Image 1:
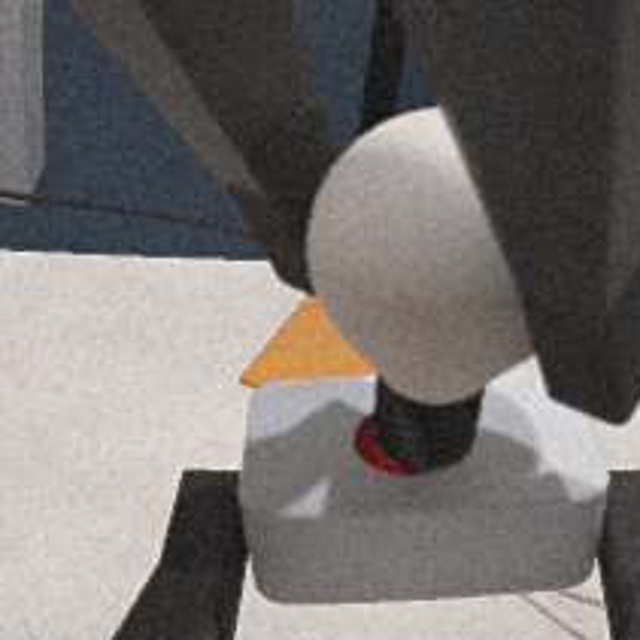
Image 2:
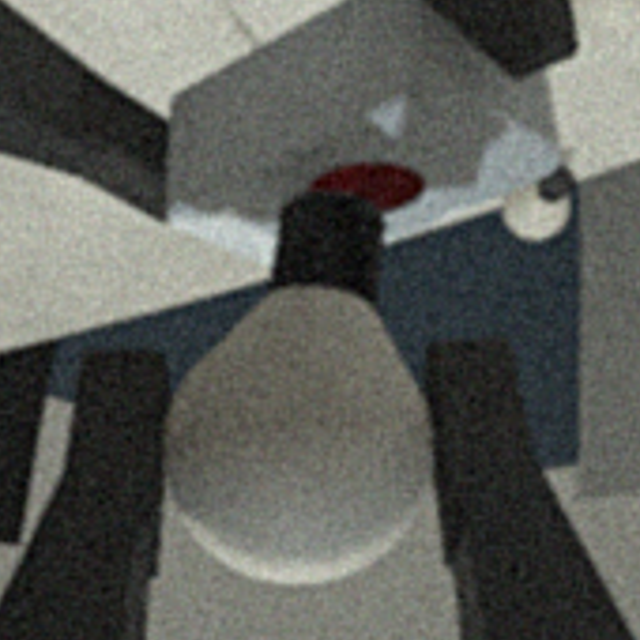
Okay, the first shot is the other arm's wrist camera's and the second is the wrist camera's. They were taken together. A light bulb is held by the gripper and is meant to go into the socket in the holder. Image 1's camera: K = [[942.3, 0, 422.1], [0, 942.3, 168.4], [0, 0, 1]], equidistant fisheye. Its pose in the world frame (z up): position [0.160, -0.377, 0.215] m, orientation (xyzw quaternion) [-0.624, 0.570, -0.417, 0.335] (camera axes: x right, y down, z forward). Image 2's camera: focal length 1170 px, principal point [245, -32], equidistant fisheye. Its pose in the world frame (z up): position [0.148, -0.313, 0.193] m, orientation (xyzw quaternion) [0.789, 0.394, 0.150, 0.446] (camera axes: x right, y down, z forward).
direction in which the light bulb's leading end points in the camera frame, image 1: [-0.08, 0.83, 0.56]
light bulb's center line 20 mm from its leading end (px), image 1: [440, 304]
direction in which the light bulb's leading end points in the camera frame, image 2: [0.16, -0.72, 0.67]
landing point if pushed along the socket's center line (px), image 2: [331, 182]
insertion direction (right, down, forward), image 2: [-0.01, -0.78, 0.62]
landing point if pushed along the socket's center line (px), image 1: [424, 461]
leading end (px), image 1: [424, 433]

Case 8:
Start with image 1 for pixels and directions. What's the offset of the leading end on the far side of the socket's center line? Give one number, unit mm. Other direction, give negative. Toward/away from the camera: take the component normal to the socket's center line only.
-4.2

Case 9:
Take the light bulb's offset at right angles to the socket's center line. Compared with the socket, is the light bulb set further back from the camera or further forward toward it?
Further forward
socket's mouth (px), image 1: [409, 437]
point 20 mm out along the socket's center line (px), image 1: [407, 297]
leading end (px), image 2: [333, 216]

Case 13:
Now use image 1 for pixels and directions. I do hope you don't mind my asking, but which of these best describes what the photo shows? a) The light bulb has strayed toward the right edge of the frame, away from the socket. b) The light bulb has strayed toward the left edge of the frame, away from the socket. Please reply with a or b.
a
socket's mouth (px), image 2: [366, 190]
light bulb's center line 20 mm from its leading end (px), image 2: [308, 384]

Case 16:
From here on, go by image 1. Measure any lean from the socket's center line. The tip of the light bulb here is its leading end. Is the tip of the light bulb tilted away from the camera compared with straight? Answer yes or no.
yes

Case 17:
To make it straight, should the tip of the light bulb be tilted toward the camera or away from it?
The tip should be tilted 10° toward the camera.
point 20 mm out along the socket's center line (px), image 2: [377, 358]
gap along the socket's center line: 4.3 mm
